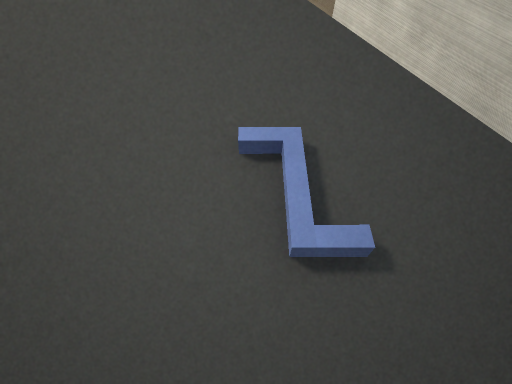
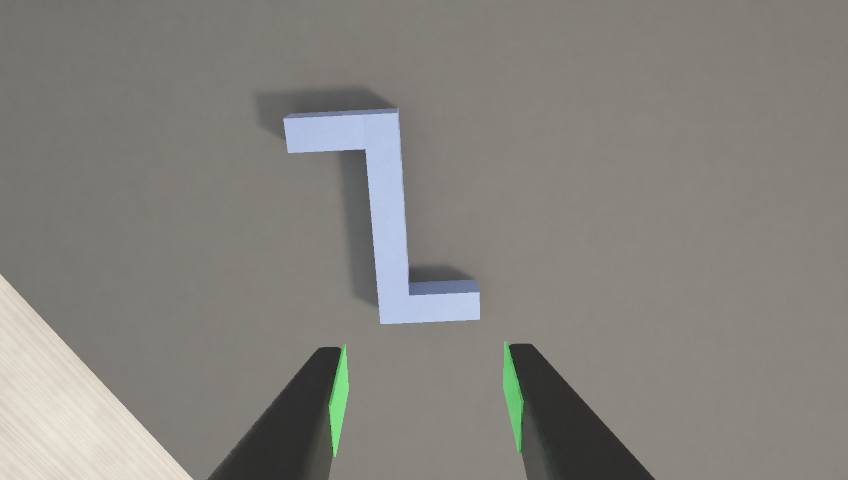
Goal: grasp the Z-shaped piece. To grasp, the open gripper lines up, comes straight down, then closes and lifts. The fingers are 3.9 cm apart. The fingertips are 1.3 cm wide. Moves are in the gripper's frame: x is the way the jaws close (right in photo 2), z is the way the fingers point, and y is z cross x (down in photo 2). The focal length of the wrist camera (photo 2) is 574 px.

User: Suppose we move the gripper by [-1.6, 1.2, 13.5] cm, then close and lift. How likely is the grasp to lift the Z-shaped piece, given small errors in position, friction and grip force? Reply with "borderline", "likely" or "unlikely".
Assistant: borderline
